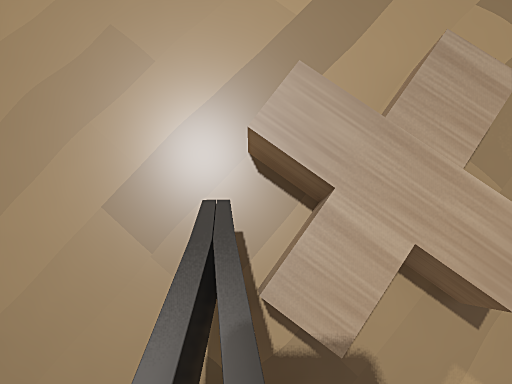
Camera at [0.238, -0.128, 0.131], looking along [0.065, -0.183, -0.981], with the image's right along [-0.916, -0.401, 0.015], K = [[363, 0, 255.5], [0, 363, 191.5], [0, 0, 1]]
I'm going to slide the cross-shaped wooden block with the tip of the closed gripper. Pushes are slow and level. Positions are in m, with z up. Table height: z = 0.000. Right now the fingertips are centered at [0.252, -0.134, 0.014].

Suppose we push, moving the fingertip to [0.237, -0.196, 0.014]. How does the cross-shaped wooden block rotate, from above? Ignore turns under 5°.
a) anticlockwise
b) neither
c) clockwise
c

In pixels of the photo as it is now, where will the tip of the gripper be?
[333, 83]

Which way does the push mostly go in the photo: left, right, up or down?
up
